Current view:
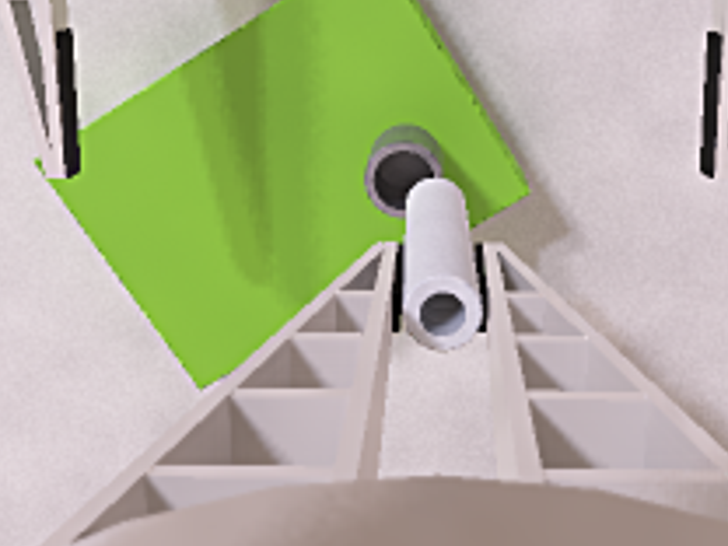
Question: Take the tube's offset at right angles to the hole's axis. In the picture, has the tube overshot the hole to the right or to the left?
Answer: It has overshot to the right.

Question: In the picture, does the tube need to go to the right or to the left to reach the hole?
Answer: It needs to go to the left.
